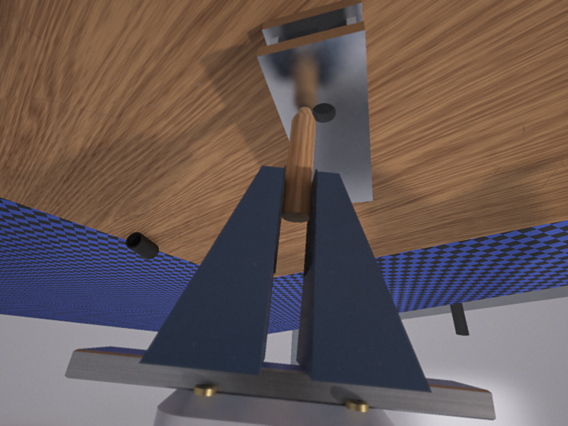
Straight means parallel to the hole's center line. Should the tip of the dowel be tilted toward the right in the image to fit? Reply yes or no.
no

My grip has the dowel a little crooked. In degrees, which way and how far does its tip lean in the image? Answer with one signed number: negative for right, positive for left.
-2.1°

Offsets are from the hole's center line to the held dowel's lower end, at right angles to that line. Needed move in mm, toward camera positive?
-1 mm

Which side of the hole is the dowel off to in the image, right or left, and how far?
Left, 7 mm

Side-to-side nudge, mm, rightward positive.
7 mm

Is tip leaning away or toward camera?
toward
